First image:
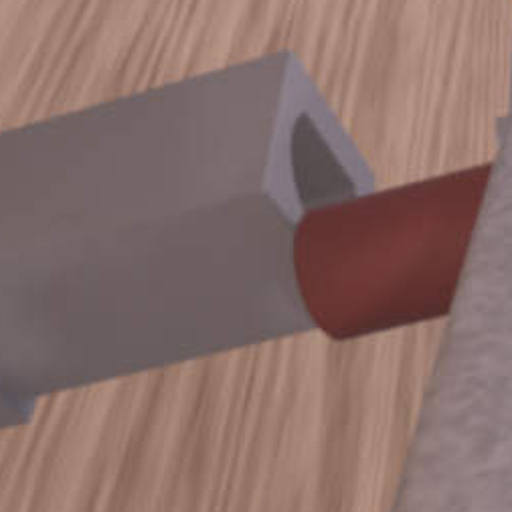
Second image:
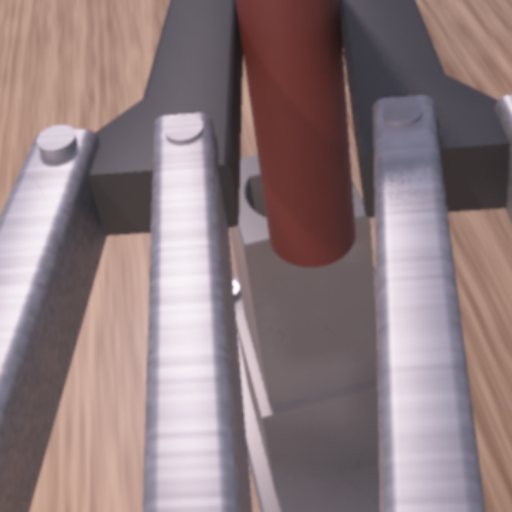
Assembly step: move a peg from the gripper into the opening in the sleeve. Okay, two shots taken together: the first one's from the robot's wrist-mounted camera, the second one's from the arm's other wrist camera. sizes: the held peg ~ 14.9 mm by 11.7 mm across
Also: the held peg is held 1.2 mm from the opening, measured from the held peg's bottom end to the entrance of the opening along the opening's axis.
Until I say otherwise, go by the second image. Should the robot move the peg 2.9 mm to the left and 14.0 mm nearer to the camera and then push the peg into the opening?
No. That move goes the wrong way. Turn the peg 13 degrees anticlockwise, as seen from its tail end. Shift the peg 2.9 mm to the left and 14.0 mm further from the camera. Then slide it straight in.
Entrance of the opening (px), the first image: (327, 183)
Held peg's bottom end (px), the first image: (323, 275)
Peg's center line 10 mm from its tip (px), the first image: (407, 254)
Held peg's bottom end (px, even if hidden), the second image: (312, 236)
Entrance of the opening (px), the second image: (290, 187)
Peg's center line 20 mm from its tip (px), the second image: (303, 148)
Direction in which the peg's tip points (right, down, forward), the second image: [0.12, 0.83, 0.54]
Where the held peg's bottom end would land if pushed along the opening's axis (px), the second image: (313, 241)
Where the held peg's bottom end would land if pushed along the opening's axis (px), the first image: (313, 278)

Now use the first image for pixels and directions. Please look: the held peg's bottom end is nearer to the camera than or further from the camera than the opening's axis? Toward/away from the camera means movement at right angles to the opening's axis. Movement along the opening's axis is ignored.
Nearer
